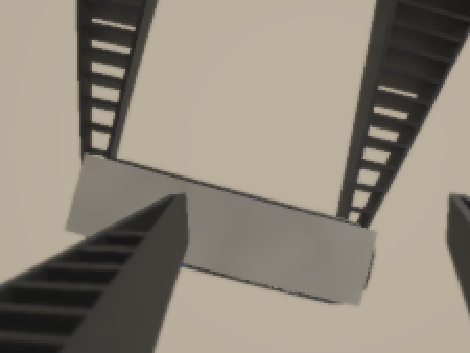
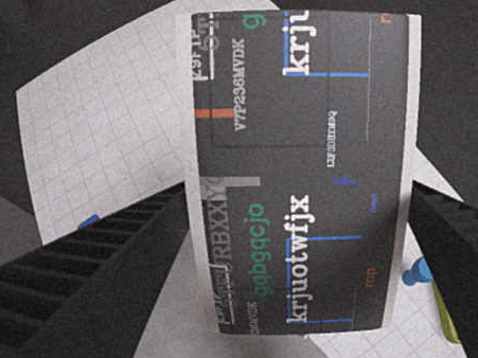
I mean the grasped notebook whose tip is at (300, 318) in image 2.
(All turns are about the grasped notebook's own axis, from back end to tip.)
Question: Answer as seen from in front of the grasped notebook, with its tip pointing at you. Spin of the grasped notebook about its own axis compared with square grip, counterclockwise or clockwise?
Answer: Clockwise

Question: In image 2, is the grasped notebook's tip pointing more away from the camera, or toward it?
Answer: Away

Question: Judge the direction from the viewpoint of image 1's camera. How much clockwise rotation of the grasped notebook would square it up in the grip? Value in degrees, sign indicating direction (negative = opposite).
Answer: -2.4

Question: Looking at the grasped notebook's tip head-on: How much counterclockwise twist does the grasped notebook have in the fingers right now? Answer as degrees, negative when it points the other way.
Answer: -2.4
